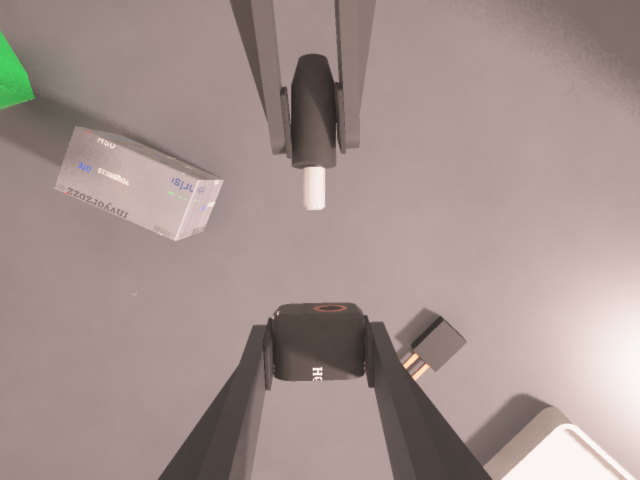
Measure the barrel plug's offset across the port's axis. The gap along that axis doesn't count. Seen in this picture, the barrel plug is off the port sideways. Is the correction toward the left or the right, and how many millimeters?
Toward the right, 3 mm
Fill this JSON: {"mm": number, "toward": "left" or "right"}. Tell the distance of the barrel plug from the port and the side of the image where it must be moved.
{"mm": 3, "toward": "right"}
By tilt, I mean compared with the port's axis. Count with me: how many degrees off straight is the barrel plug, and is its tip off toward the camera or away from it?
5 degrees, toward the camera.
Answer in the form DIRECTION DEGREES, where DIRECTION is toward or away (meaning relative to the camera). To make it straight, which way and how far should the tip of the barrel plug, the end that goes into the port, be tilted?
away 5
